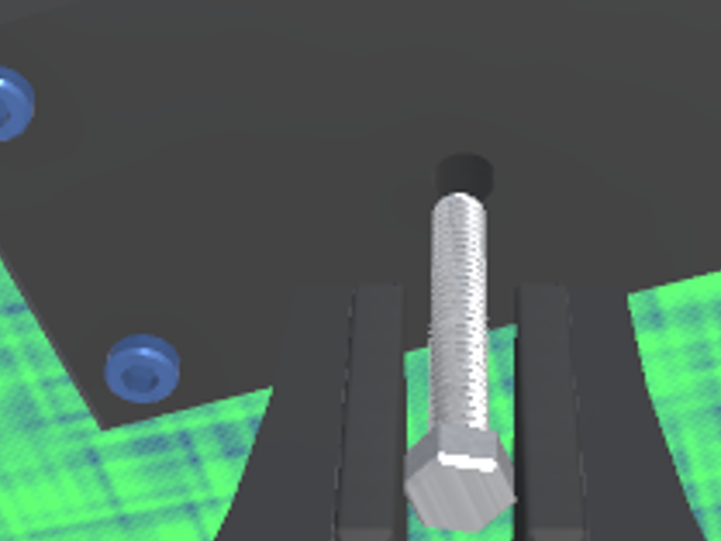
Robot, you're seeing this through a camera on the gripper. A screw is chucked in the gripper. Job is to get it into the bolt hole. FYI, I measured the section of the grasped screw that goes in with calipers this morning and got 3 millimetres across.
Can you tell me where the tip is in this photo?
(458, 213)

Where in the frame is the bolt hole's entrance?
(464, 178)

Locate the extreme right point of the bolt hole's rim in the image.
(496, 178)

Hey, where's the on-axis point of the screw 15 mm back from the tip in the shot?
(458, 424)

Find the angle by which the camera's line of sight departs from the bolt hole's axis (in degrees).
40 deg

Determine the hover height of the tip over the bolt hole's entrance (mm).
1.7 mm

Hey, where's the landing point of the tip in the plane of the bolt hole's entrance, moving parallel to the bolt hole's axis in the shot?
(458, 192)

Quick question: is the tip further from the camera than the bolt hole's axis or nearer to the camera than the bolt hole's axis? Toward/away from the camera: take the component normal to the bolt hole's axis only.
further

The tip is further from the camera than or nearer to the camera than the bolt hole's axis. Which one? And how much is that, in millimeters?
further, 1.0 mm

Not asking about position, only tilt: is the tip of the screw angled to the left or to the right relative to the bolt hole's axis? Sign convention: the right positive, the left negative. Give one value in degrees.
0
